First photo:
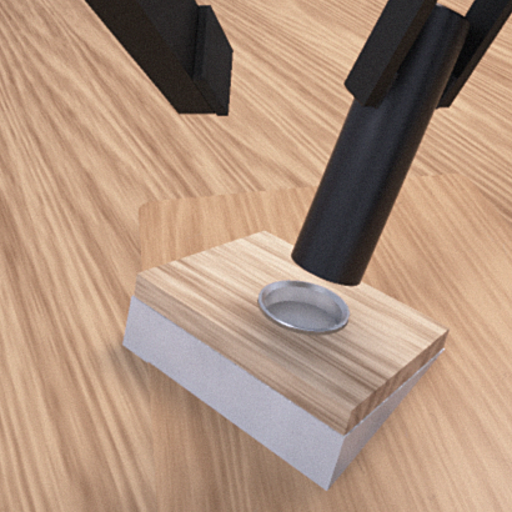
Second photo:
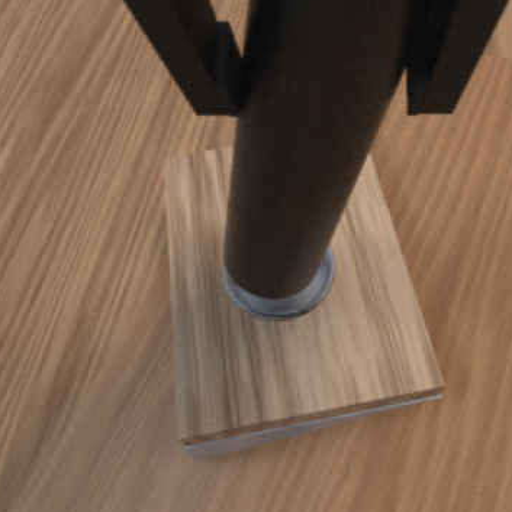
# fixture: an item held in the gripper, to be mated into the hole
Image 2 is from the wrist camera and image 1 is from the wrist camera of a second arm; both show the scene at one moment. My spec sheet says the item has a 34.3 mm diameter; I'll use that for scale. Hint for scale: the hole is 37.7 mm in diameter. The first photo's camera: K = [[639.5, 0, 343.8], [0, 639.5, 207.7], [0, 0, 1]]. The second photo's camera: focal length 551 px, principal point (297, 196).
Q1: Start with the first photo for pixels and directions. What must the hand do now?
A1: Tilt the item's tail end 8 degrees to the left and 9 degrees nearer to the camera, pivoting on its tip. Move the item 6 mm to the left and 5 mm further from the camera. Then guide it straight in.
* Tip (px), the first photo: (325, 268)
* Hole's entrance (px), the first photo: (304, 303)
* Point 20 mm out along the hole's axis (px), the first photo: (313, 266)
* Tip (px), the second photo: (272, 253)
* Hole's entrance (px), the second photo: (278, 265)
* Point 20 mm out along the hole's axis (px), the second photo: (273, 240)
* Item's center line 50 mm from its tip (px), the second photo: (293, 170)
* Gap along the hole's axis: 23 mm
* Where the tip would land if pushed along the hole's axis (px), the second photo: (278, 282)
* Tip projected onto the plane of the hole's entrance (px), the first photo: (315, 311)
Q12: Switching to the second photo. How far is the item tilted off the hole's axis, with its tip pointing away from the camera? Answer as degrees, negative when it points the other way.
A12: 3
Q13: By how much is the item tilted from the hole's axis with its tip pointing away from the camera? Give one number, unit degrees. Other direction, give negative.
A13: 3
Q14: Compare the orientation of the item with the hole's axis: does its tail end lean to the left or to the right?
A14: Right
